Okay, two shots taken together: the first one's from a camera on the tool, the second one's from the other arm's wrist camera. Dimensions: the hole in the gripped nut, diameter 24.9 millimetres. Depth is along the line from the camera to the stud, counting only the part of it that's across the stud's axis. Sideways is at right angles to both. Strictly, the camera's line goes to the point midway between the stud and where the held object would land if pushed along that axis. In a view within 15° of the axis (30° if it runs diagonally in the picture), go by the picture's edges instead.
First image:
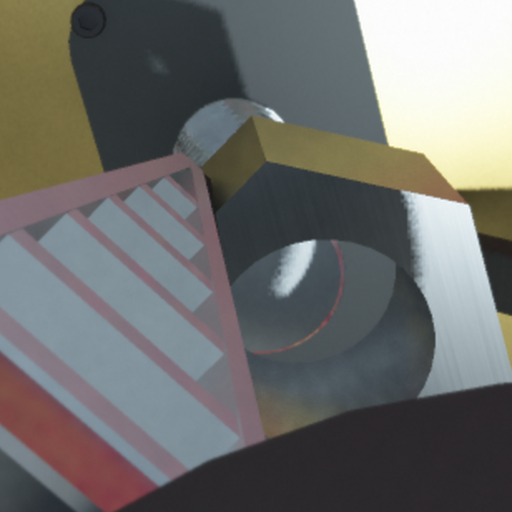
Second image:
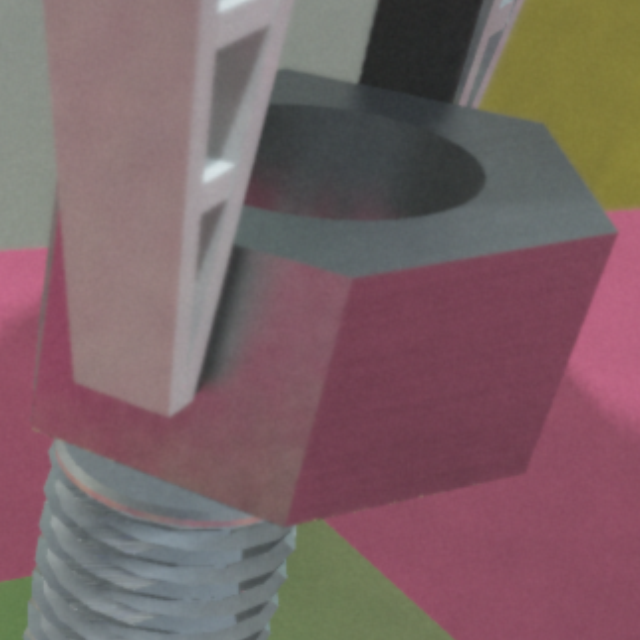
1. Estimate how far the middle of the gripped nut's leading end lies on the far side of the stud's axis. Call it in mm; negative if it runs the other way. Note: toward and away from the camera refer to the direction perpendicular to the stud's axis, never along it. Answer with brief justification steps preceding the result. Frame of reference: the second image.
The second image: leading end at (259, 386), stud at (182, 445)
The first image: leading end at (299, 274), stud at (261, 278)
Let g be the gap along the axis, d the offset away from the second image's camera, and s the offset to the right in the second image
s ≈ 5.3 mm
In the second image it looks 6.1 mm out along the axis: 0.86 g + 0.5 d - 0.01 s = 6.1
In the first image it looks 4.9 mm across the axis (right is positive): -0.82 d + 0.58 s = 4.9
Solving: g = 8.4 mm, d = -2.2 mm
Answer: -2.2
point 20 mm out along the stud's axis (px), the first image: (276, 344)
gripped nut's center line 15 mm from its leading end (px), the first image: (315, 325)
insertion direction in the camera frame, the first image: [-0.01, -0.22, 0.98]
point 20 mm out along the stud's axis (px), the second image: (224, 242)
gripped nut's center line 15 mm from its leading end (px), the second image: (298, 222)
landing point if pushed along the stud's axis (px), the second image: (239, 467)
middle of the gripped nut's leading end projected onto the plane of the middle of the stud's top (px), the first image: (291, 250)
